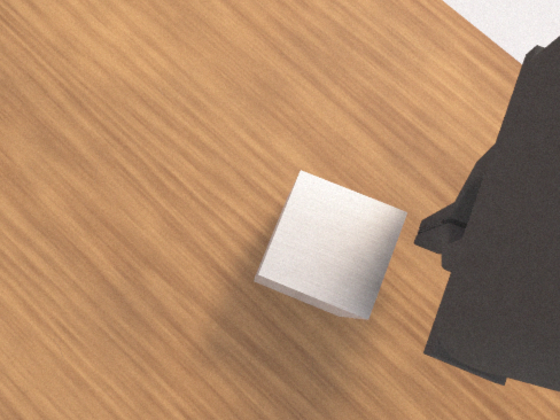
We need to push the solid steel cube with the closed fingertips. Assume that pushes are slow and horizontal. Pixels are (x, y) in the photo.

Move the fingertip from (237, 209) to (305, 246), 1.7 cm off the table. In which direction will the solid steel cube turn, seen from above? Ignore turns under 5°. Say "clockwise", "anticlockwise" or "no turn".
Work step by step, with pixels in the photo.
In the photo, it goes mostly right.
The center of mass is at (321, 250).
The push's line passes through the center of mass.
Pushing right, through the center of mass, slides it with almost no turn.
Answer: no turn
